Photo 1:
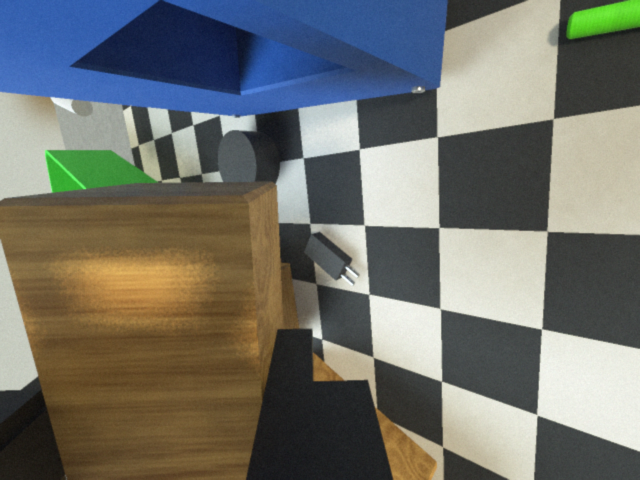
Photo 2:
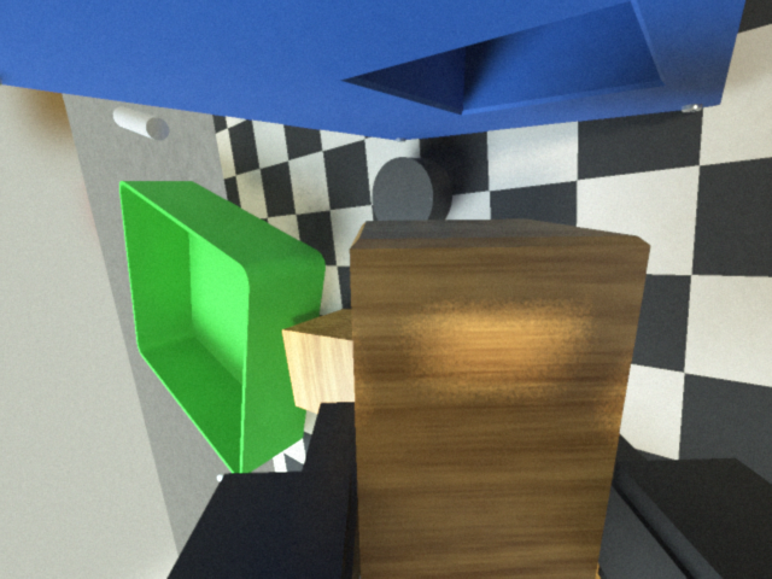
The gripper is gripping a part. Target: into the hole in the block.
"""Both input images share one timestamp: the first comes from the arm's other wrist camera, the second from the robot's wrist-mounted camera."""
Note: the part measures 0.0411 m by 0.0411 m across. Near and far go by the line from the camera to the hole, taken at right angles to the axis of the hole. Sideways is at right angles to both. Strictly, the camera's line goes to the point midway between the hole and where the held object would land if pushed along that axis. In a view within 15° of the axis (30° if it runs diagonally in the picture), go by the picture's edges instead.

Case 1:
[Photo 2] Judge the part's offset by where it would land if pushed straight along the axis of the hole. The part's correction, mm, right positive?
7 mm

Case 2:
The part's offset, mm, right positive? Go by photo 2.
-7 mm

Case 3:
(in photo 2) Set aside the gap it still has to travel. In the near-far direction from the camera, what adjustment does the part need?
Move it farther from the camera.

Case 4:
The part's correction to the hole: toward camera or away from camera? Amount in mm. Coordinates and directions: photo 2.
Away from camera, 12 mm.
